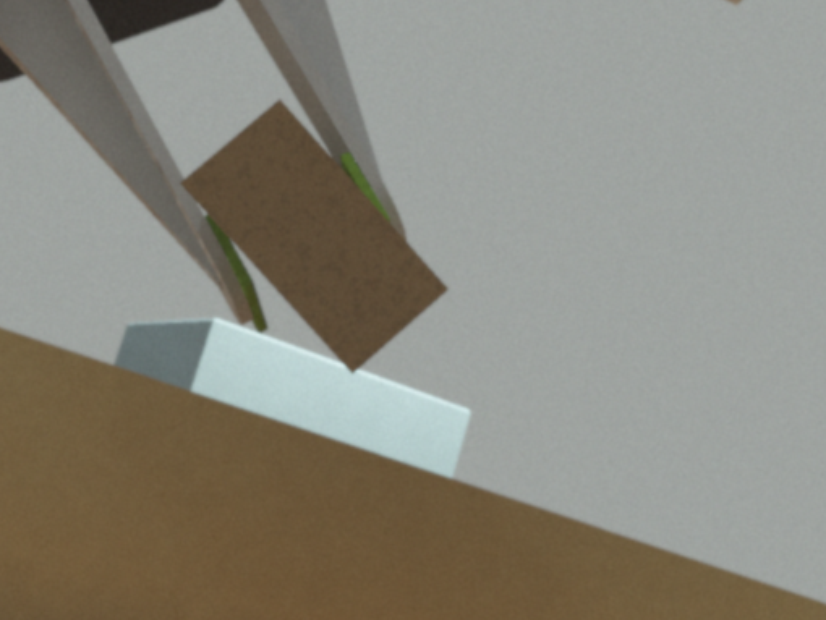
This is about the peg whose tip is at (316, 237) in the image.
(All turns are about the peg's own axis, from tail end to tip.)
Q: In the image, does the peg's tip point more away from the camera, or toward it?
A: toward
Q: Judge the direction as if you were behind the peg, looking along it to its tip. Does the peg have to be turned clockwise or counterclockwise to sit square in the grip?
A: counterclockwise
